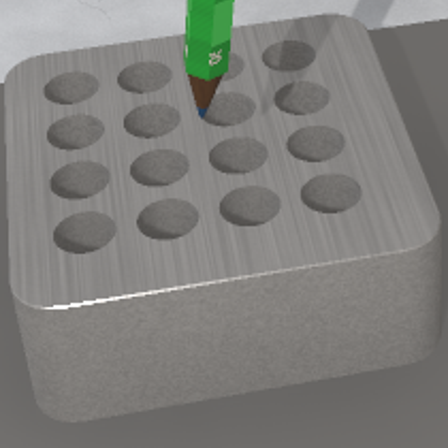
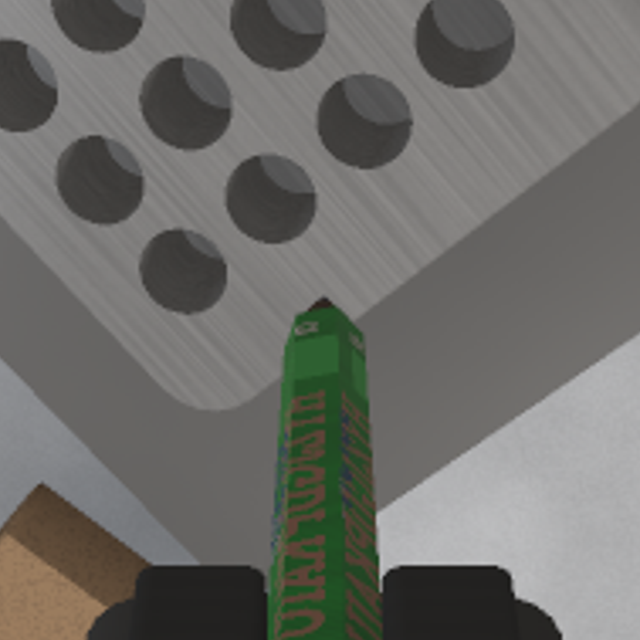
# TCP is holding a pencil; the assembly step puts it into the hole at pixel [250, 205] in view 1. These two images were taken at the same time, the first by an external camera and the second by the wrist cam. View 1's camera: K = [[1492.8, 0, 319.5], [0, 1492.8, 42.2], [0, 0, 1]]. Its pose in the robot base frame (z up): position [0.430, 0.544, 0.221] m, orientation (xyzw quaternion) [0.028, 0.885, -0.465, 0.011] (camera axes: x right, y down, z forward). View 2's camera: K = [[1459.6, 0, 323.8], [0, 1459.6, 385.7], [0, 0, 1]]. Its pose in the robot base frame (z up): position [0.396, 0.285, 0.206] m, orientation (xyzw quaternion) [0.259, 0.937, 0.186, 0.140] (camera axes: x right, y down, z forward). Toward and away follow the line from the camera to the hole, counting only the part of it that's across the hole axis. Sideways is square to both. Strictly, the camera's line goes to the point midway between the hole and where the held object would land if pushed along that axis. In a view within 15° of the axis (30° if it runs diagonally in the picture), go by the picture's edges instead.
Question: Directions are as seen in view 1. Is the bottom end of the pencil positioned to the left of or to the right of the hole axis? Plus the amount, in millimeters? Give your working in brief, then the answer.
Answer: Leading end at (201, 116), hole at (250, 205)
Gap along the axis ≈ 31.1 mm
Pushed straight in, it lands at (215, 242)
Its miss has a component of 37.6 px to the left
Scale that way ≈ 5.02 px/mm
Offset = 37.6 / 5.02 = 7.5 mm
Answer: 7.5 mm left
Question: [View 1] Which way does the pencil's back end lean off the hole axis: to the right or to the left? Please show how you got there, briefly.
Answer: Leading end at (201, 116)
20 mm back along its center line: (208, 32)
If it were straight, that would be at (191, 26)
The difference has a component of 15.8 px to the right
At about 5.67 px/mm, that's 15.8 / 5.67 = 2.8 mm
Its back end leans asin(2.8 / 20) = 8° that way, so its leading end points to the left
Answer: Right
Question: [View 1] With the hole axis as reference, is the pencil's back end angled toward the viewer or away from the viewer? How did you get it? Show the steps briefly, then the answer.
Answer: Leading end at (201, 116)
20 mm back along its center line: (208, 32)
If it were straight, that would be at (191, 26)
The difference has a component of 5.7 px toward the viewer
At about 3.13 px/mm, that's 5.7 / 3.13 = 1.8 mm
Its back end leans asin(1.8 / 20) = 5° that way, so its leading end points away from the viewer
Answer: Toward
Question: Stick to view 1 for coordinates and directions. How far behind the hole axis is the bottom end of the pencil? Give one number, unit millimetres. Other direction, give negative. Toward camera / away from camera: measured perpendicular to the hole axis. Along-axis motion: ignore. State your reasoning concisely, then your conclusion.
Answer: View 1: leading end at (201, 116), hole at (250, 205)
View 2: leading end at (324, 299), hole at (364, 121)
Let g be the gap along the axis, d the offset away from view 1's camera, and s the offset to the right in view 1
s ≈ -7.5 mm
In view 1 it looks 17.2 mm out along the axis: 0.76 g + 0.65 d + 0.01 s = 17.2
In view 2 it looks 5.7 mm across the axis (right is positive): -0.9 d + 0.43 s = 5.7
Solving: g = 31.2 mm, d = -9.9 mm
Answer: -9.9
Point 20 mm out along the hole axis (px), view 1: (242, 127)
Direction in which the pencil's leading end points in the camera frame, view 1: [-0.11, 0.77, 0.62]
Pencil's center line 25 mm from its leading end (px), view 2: (323, 391)
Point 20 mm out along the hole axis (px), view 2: (339, 166)
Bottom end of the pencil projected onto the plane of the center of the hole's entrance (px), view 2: (363, 213)
